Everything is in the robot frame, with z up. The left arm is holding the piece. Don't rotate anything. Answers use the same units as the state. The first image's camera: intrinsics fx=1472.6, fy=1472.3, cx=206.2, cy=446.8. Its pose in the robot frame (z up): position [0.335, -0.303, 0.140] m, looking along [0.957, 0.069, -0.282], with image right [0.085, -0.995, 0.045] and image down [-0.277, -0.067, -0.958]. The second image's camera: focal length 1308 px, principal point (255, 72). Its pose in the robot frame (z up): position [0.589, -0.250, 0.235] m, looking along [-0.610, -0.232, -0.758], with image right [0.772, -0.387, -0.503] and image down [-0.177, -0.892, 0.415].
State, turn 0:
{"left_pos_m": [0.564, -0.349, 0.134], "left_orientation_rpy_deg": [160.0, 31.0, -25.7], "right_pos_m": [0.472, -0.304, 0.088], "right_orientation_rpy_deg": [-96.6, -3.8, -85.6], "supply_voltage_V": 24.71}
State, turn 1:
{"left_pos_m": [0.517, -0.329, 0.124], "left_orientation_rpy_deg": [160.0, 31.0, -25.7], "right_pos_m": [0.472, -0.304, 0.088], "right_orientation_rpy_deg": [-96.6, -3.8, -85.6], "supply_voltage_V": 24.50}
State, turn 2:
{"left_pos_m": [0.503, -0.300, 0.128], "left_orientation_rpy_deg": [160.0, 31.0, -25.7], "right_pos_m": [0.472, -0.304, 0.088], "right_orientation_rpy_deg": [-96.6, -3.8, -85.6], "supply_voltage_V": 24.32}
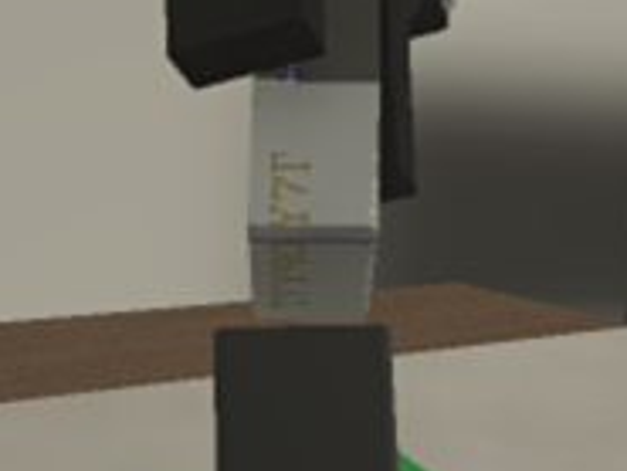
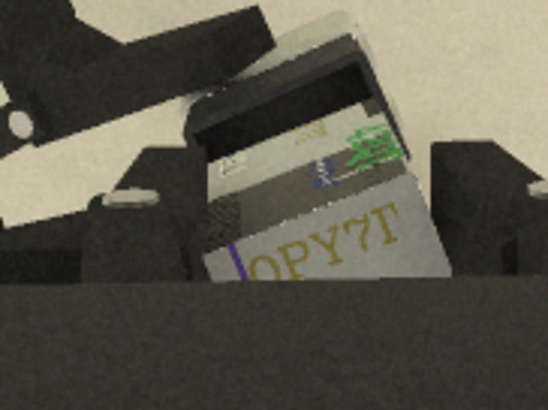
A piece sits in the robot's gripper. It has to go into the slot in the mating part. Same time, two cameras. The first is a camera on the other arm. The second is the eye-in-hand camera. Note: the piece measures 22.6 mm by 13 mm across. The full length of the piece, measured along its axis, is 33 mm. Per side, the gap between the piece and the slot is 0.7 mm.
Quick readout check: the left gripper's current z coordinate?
0.128
